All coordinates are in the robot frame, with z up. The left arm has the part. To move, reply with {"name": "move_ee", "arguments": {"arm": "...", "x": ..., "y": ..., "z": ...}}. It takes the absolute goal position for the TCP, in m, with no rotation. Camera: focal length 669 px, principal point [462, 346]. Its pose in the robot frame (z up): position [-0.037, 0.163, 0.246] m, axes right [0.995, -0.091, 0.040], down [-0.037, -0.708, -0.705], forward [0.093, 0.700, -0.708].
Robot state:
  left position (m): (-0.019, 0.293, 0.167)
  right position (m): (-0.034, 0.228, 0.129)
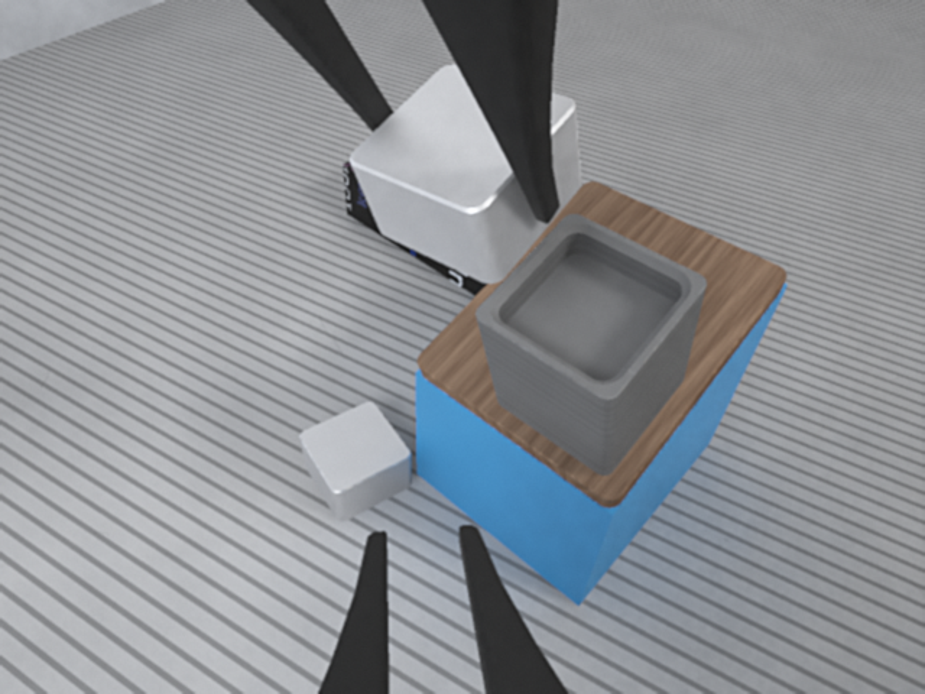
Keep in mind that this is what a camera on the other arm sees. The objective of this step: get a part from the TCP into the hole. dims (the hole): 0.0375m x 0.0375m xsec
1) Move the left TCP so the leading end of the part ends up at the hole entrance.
{"name": "move_ee", "arguments": {"arm": "left", "x": 0.012, "y": 0.295, "z": 0.137}}
